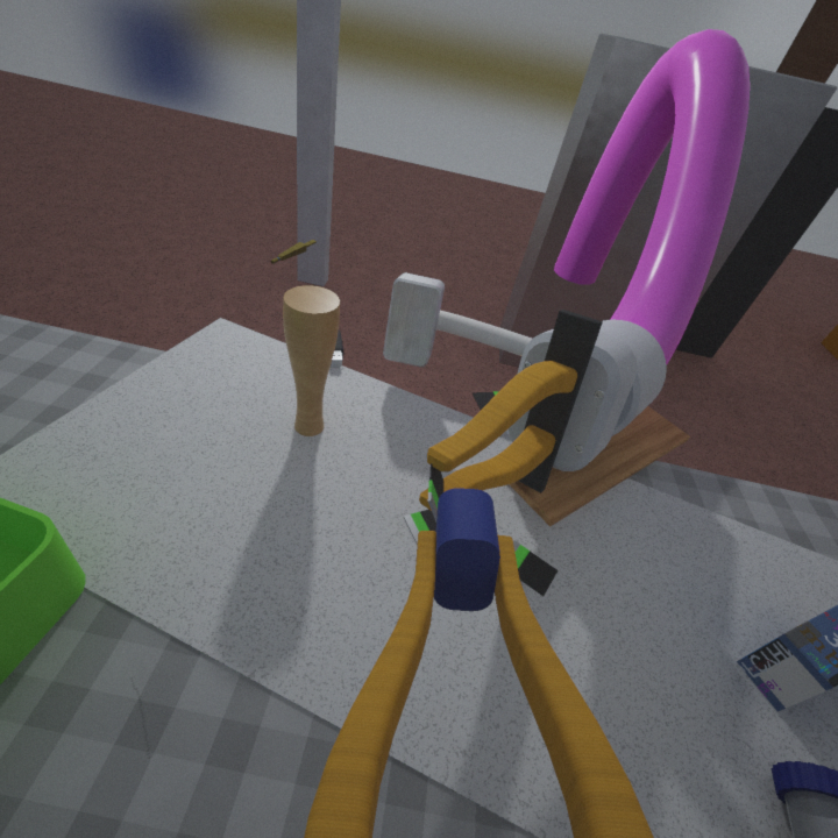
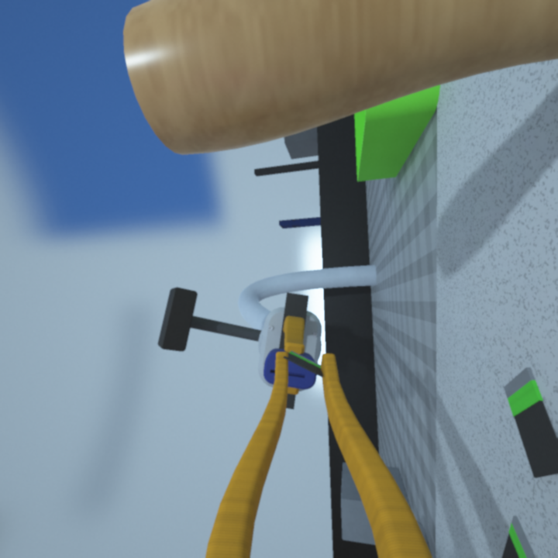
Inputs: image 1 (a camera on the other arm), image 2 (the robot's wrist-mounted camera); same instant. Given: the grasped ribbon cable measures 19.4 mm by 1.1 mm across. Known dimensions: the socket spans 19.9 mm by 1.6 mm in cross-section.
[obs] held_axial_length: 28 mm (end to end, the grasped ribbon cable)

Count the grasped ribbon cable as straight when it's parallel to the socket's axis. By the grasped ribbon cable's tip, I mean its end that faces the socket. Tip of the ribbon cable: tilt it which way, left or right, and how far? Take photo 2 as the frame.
8.1° to the left
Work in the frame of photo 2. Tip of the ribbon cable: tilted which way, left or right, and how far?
8.1° to the right
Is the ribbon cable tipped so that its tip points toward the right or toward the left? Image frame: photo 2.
Its tip points toward the right.
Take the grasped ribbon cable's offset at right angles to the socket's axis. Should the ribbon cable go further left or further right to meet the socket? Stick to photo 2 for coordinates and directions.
left
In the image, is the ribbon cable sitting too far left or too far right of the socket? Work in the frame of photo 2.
Right
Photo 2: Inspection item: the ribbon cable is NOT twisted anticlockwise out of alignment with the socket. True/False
True
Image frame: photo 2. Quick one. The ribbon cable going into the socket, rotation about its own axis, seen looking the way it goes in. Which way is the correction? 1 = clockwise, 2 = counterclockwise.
2
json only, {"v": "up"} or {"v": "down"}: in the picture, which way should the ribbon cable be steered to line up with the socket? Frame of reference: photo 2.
{"v": "down"}
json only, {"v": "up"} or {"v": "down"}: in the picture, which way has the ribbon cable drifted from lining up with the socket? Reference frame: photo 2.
{"v": "up"}
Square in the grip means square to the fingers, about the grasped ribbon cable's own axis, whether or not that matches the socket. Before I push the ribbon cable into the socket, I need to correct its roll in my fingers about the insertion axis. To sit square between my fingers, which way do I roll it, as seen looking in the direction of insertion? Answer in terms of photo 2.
Counterclockwise
